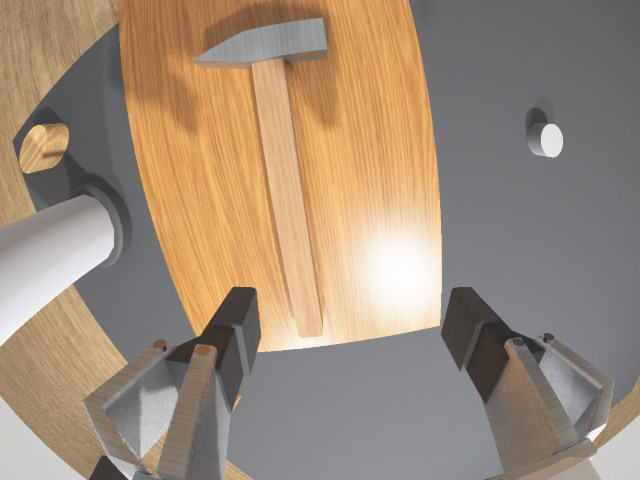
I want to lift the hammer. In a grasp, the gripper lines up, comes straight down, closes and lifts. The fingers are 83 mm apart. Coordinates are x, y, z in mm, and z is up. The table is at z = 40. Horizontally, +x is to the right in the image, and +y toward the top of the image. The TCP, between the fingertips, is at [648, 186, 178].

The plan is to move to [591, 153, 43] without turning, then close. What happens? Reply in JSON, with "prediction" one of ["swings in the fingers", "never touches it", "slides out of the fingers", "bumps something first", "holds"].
{"prediction": "swings in the fingers"}

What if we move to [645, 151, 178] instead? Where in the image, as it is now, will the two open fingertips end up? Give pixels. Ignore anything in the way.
[262, 370] and [425, 368]

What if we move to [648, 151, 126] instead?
[279, 313] and [407, 313]

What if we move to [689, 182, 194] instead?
[357, 345] and [528, 329]

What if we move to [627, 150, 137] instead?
[244, 322] and [378, 325]

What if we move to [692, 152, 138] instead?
[349, 323] and [472, 317]

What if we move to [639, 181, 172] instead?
[244, 315] and [421, 316]

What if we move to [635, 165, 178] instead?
[237, 348] and [411, 350]

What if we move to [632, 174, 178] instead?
[228, 333] and [408, 335]
